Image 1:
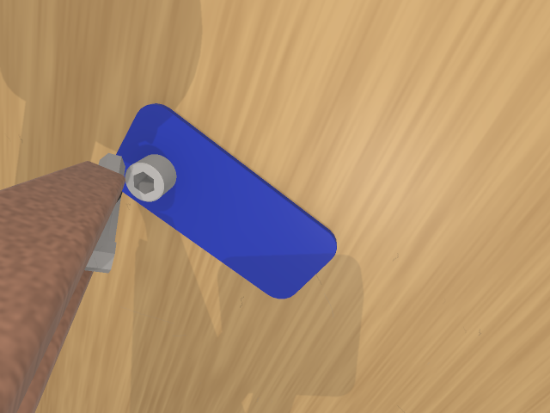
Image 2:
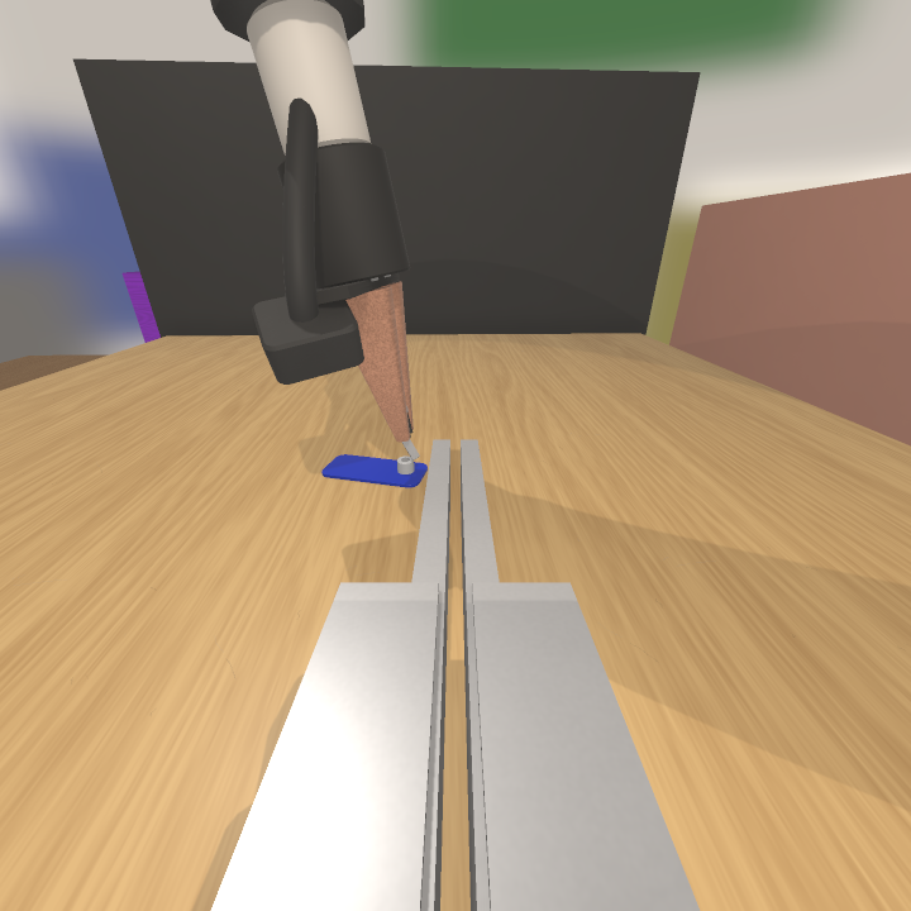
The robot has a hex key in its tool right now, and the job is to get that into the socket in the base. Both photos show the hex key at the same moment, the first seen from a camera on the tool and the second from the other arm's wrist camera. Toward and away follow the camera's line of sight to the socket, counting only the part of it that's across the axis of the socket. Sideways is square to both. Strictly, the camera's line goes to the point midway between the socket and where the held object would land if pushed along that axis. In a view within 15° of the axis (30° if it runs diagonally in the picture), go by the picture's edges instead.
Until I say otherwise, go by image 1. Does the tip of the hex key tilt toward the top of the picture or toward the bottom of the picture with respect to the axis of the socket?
Up
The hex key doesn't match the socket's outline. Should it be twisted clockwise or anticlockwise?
clockwise
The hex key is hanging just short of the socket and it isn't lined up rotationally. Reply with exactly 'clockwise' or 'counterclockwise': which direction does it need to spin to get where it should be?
clockwise
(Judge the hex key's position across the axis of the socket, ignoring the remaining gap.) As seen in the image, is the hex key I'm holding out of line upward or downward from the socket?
upward
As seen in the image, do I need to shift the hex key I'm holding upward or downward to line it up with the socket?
downward
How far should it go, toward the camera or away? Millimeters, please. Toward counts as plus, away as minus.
+1.7 mm
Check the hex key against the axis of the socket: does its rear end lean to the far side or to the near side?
Near side
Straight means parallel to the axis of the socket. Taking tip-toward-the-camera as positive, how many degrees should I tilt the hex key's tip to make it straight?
14 degrees
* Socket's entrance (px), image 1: (143, 183)
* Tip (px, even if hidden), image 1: (112, 162)
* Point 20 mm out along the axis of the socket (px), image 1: (103, 211)
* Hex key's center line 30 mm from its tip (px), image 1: (98, 233)
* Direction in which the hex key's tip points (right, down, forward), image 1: [-0.24, -0.62, 0.75]
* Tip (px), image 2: (416, 457)
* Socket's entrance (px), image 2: (405, 459)
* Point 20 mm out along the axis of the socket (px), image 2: (403, 435)
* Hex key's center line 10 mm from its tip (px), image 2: (409, 446)
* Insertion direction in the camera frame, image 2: [0.00, 0.89, 0.45]
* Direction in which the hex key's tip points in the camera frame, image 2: [0.46, 0.82, 0.34]
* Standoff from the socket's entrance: 3.8 mm
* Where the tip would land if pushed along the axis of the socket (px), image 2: (416, 462)
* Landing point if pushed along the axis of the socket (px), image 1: (120, 158)
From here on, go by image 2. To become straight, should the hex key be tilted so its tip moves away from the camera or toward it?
It should be tilted so its tip moves away from the camera.
